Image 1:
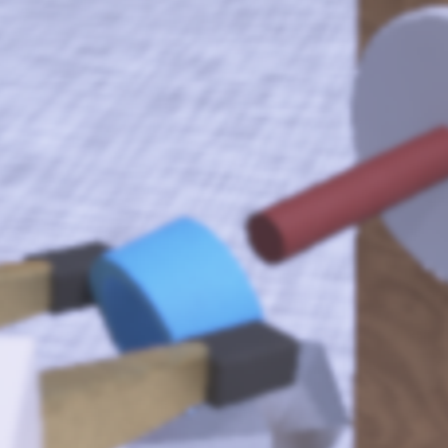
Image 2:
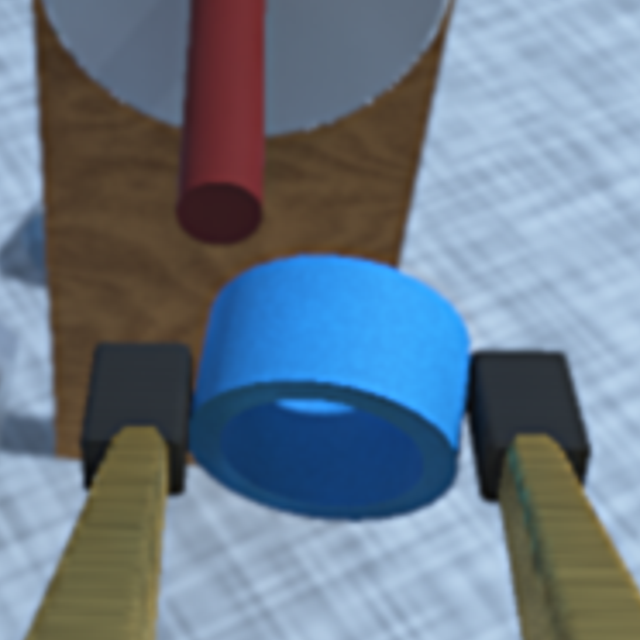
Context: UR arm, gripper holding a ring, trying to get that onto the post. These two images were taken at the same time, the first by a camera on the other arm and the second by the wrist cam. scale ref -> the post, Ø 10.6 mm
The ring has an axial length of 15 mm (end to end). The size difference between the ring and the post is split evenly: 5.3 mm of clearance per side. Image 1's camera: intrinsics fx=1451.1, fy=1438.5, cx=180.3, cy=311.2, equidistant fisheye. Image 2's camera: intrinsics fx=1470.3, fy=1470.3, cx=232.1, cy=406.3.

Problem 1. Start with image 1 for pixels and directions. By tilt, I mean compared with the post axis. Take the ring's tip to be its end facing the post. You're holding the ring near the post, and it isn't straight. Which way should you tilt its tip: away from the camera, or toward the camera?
away
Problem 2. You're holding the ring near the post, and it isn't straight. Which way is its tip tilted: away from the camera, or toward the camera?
toward
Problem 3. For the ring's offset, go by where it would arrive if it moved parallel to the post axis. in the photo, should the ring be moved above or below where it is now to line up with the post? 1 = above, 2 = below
1
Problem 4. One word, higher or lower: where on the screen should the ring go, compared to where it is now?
higher
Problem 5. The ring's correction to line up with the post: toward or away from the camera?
Away
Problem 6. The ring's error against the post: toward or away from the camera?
Toward
